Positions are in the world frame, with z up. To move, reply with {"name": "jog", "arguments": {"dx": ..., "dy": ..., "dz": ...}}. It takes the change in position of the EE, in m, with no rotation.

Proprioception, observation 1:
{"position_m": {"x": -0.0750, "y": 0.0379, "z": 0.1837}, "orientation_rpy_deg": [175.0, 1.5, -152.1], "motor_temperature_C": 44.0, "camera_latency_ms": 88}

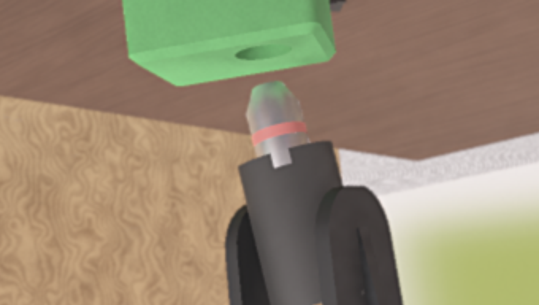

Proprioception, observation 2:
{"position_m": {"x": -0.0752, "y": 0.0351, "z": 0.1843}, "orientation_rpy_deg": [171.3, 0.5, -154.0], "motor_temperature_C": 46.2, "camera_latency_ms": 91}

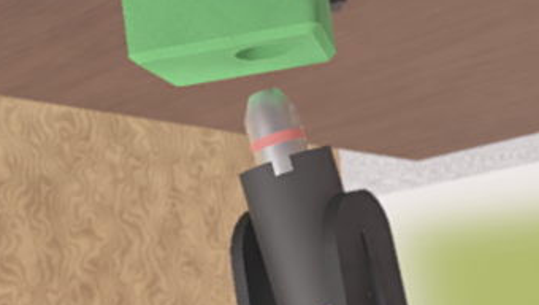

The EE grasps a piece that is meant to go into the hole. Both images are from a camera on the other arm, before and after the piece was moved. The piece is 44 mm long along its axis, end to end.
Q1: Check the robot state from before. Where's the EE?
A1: {"x": -0.0752, "y": 0.0351, "z": 0.1843}
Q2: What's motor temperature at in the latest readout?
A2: 46.2 C
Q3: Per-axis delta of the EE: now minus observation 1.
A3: {"x": -0.0002, "y": -0.0028, "z": 0.0006}
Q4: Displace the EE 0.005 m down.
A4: {"name": "jog", "arguments": {"dx": 0.0000, "dy": 0.0000, "dz": -0.0050}}
